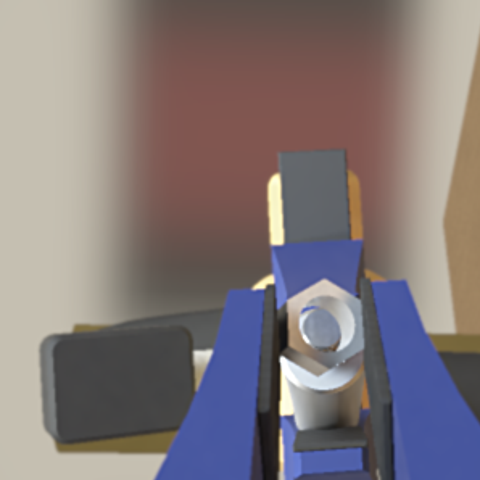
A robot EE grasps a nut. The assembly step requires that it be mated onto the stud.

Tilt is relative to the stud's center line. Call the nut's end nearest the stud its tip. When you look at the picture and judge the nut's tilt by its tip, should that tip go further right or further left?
The tip should go further right.
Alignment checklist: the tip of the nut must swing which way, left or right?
right
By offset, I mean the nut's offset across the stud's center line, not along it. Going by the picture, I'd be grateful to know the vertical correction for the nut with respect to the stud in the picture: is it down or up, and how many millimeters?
Up, 3.8 mm
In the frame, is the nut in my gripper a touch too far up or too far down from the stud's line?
down
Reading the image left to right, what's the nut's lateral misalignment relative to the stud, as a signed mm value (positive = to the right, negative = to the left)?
-0.8 mm
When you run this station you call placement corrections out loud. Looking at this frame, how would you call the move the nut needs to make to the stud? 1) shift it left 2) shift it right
2
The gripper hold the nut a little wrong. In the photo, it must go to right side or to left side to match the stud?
Right side
